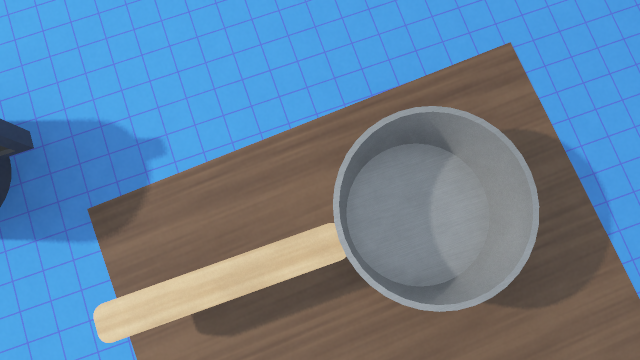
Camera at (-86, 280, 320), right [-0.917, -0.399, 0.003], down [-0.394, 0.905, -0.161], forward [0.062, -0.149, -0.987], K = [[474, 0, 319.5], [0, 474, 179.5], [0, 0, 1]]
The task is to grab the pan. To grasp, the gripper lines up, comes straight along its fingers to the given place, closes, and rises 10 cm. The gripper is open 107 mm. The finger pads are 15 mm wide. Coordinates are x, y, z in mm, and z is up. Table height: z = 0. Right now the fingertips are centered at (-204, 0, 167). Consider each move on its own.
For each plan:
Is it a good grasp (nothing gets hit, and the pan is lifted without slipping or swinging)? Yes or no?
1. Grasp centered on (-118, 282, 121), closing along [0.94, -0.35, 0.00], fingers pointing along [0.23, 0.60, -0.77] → No
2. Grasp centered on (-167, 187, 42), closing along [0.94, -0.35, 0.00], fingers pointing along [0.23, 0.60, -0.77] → No
